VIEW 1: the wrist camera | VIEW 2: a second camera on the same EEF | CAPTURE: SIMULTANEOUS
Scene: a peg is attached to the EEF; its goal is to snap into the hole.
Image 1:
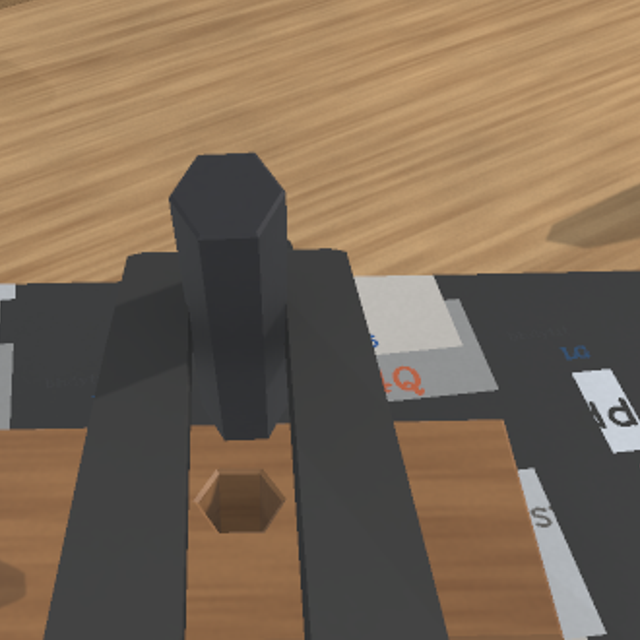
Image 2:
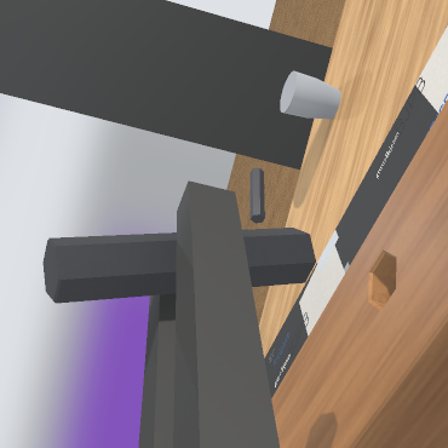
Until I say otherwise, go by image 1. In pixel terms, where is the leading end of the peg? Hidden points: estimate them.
(245, 405)
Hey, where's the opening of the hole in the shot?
(239, 499)
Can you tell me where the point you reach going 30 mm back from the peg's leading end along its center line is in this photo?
(231, 243)
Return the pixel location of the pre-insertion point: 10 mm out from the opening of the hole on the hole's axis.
(238, 431)
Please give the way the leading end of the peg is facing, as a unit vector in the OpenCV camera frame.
[0.05, 0.57, 0.82]
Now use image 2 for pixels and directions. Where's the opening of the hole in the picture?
(381, 280)
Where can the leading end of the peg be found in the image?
(300, 254)
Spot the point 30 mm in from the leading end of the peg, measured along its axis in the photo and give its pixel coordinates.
(102, 267)
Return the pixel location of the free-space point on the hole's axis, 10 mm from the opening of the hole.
(318, 265)
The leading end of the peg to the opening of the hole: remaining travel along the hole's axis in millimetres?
13.1 mm
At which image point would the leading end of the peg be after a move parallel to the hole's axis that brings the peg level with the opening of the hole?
(383, 274)
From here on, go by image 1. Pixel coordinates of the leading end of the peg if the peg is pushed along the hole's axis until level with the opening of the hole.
(247, 495)
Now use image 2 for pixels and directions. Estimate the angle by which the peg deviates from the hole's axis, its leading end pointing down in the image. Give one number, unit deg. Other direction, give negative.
-14
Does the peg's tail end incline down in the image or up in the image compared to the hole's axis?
down
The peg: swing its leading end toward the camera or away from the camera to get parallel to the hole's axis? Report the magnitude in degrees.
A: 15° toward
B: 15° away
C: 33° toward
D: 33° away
A
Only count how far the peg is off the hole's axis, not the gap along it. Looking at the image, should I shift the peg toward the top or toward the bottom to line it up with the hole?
Shift it toward the bottom of the image.
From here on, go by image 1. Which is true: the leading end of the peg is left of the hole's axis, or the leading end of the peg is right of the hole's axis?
right
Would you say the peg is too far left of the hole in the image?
No
